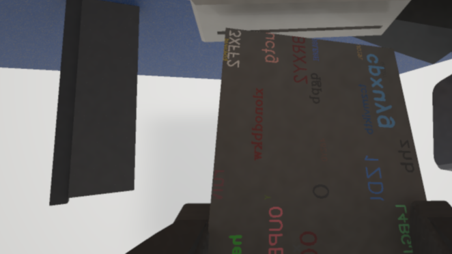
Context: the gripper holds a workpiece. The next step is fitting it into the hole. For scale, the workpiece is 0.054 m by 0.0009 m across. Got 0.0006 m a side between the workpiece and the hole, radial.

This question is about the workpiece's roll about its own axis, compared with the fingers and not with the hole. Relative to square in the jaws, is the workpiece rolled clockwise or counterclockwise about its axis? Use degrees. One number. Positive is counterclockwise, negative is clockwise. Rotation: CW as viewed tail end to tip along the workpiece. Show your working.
Across its tip, its midline runs from [230, 28] to [389, 48]
Square in the fingers, that would run from [231, 41] to [397, 36]
So it's rolled about 15° clockwise
Final answer: -15

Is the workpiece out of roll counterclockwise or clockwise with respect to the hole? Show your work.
Across its tip, its midline runs from [230, 28] to [389, 48]
Matched to the hole, that would run from [230, 35] to [393, 43]
So it's rolled about 7° clockwise
Final answer: Clockwise

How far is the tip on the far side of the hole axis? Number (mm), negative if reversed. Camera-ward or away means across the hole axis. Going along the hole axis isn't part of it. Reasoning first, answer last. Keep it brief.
Tip at [314, 39], hole at [302, 29]
Gap along the axis ≈ 6.0 mm
Pushed straight in, it lands at [311, 22]
Its miss has a component of 6.1 px towards the camera
Scale that way ≈ 1.51 px/mm
Offset = 6.1 / 1.51 = 4.0 mm
Final answer: -4.0

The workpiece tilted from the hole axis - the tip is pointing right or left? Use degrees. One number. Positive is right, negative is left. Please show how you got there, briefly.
Tip at [314, 39]
50 mm back along its center line: [327, 214]
If it were straight, that would be at [340, 213]
The difference has a component of 13.0 px left
At about 4.1 px/mm, that's 13.0 / 4.1 = 3.2 mm
Its tail end leans asin(3.2 / 50) = 4° that way, so its tip points right
Final answer: 4

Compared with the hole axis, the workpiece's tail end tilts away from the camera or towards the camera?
Towards

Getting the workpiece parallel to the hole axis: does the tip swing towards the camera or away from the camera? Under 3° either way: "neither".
Towards

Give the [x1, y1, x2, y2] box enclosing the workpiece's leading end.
[230, 27, 389, 49]

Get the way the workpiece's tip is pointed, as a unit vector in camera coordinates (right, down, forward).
[-0.02, -0.88, 0.47]
